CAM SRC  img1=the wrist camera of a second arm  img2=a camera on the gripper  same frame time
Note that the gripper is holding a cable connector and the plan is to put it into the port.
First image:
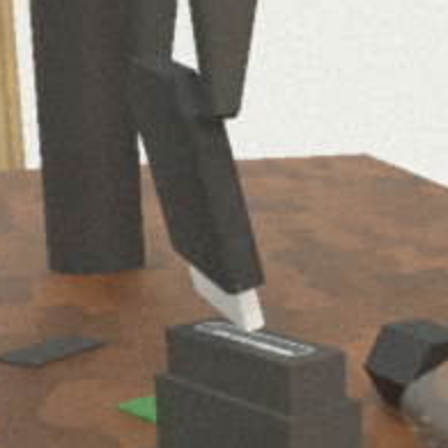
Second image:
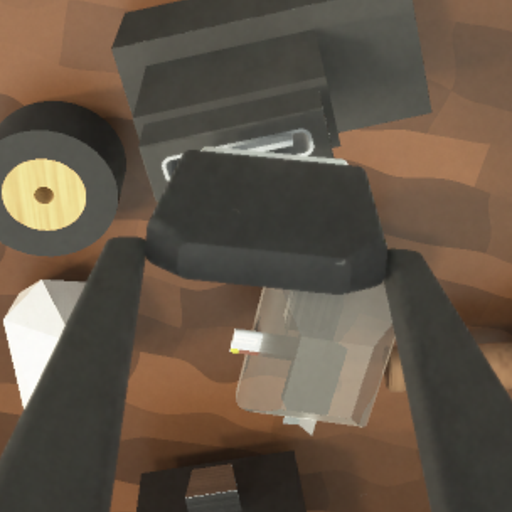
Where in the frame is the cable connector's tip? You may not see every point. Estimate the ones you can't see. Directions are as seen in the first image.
[228, 306]
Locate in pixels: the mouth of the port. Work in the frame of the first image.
[252, 338]
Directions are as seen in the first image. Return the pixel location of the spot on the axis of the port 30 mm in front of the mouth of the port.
[246, 185]
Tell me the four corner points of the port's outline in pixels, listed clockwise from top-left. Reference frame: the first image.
[195, 327], [215, 322], [312, 350], [292, 355]
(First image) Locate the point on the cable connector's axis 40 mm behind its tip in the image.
[175, 114]
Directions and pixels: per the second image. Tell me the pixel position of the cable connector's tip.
[274, 162]
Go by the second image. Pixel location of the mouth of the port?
[237, 156]
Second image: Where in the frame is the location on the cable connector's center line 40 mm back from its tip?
[266, 241]
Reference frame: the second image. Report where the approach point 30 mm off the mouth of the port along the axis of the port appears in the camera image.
[237, 249]
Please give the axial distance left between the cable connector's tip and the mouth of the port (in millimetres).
5 mm
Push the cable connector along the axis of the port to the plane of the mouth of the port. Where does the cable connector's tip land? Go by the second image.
[273, 149]
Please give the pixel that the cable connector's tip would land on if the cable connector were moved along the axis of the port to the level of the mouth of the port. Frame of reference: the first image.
[229, 331]
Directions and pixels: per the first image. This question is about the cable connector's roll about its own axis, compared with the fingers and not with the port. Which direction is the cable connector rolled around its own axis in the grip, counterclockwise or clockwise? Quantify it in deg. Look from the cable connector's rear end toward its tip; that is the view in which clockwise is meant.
clockwise, 1°
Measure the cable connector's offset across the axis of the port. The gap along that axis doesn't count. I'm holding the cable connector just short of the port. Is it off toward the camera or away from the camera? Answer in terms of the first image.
It's off away from the camera.
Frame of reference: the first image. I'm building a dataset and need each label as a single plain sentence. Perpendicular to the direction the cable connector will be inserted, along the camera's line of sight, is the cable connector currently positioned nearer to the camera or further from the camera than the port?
It is positioned further from the camera.
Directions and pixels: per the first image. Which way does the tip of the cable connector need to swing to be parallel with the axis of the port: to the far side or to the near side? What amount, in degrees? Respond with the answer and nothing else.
near side, 10°
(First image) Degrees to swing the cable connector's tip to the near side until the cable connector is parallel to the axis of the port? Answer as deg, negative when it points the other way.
10
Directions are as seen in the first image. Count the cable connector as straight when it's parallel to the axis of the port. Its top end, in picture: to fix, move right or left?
right
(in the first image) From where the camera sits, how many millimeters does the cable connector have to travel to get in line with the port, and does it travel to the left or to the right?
4 mm, to the right
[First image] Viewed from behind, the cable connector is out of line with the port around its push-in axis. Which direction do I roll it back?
Counterclockwise
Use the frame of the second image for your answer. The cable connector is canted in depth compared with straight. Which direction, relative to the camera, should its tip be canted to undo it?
Toward the camera
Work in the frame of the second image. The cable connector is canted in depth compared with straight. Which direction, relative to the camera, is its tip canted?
Away from the camera
